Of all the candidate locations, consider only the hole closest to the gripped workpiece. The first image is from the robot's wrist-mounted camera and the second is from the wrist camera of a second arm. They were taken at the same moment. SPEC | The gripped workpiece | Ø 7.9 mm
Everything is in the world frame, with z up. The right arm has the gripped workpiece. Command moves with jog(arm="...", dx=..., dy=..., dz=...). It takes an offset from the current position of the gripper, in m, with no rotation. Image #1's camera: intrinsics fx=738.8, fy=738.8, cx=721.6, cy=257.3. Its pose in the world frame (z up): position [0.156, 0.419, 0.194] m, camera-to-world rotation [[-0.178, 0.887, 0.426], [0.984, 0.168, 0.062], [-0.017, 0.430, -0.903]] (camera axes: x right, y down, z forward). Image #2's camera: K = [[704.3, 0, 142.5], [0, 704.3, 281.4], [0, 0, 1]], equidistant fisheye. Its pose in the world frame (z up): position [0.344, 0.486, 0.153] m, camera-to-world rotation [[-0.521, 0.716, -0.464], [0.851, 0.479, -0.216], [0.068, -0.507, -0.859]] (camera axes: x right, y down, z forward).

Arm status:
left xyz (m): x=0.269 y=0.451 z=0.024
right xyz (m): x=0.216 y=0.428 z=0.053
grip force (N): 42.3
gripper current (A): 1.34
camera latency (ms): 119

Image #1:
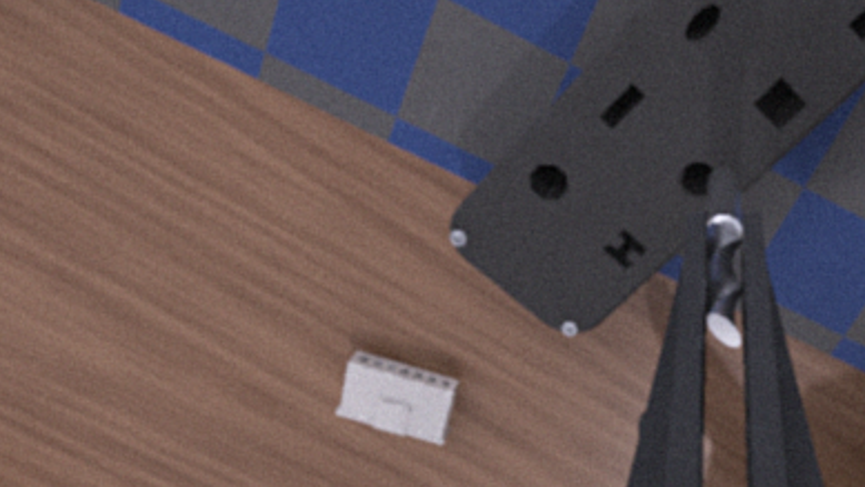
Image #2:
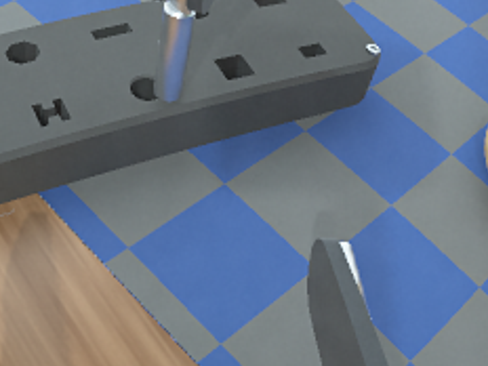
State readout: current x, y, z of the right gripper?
x=0.216 y=0.428 z=0.053
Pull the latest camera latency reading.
119 ms
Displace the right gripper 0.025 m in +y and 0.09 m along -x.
jog(arm="right", dx=-0.090, dy=0.025, dz=0.000)
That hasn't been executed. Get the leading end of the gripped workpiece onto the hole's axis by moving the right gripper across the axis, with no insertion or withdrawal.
jog(arm="right", dx=0.001, dy=-0.006, dz=0.000)
